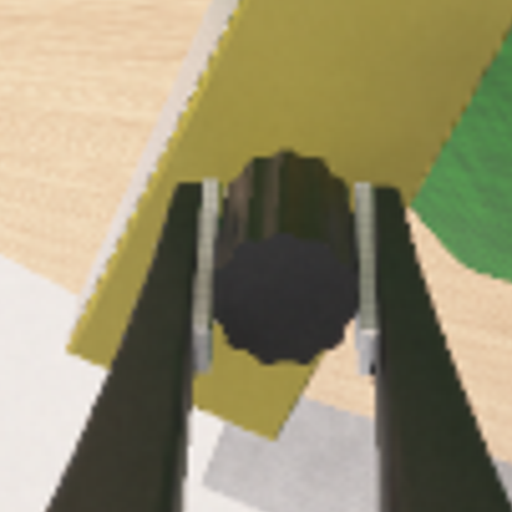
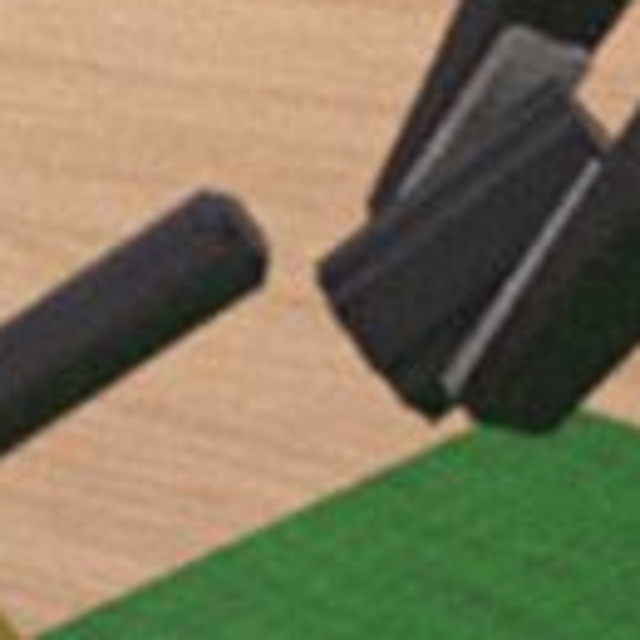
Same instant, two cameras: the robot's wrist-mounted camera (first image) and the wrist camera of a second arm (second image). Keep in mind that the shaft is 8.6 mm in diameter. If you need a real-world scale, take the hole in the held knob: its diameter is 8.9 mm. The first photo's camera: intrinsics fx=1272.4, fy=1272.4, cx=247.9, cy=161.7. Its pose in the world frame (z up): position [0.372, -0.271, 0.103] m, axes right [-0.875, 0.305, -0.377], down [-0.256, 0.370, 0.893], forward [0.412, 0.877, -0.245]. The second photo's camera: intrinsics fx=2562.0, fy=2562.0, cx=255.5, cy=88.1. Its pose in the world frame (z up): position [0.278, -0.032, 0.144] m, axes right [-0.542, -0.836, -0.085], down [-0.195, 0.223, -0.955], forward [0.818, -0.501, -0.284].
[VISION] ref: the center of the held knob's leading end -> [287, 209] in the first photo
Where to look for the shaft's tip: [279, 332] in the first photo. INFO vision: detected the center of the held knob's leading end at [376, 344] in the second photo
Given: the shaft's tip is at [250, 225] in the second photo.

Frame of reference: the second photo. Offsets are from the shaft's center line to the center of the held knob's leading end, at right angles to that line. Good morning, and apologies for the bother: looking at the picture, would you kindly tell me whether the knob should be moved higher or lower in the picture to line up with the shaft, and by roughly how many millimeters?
Higher, by 12.5 mm

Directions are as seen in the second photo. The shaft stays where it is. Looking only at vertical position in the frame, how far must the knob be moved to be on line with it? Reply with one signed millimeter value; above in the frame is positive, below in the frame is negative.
+12.5 mm

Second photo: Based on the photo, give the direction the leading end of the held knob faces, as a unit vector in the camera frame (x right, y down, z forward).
[-0.77, 0.62, 0.17]

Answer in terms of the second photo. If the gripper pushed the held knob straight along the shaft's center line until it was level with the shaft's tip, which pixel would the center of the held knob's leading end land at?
[367, 349]

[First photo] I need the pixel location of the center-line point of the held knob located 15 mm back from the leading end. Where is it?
[285, 265]

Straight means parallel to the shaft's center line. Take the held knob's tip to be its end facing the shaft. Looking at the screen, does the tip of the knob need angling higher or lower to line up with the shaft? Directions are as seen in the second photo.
Higher

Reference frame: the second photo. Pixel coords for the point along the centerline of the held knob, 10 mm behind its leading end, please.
[478, 265]

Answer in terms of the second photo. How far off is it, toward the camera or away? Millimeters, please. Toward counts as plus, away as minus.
-10.9 mm

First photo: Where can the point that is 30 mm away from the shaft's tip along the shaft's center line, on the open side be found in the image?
[290, 462]

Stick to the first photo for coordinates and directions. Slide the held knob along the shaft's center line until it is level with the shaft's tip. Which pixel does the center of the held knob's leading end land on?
[287, 207]

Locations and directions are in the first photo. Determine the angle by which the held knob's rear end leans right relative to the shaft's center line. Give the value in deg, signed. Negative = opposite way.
-4

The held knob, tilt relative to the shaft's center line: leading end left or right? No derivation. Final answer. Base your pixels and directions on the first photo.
Right

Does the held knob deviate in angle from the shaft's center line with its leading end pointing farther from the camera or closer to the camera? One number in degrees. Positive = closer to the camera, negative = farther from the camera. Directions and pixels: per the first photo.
3
